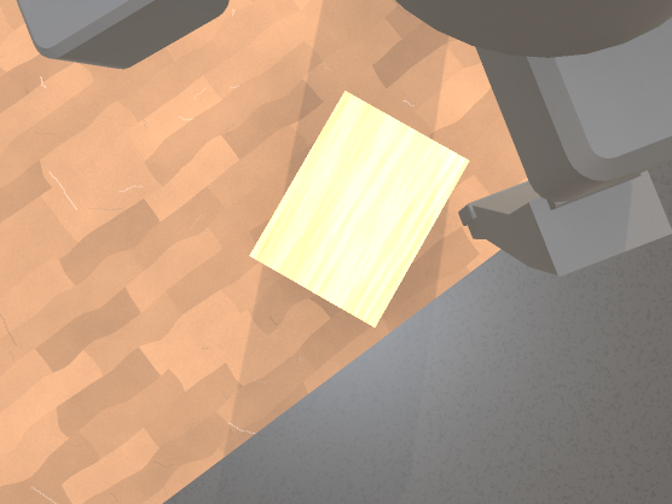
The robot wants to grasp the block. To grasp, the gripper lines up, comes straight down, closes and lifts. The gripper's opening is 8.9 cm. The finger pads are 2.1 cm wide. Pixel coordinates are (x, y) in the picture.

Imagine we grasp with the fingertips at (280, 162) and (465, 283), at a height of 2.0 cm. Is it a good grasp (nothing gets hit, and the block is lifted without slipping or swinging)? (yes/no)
yes
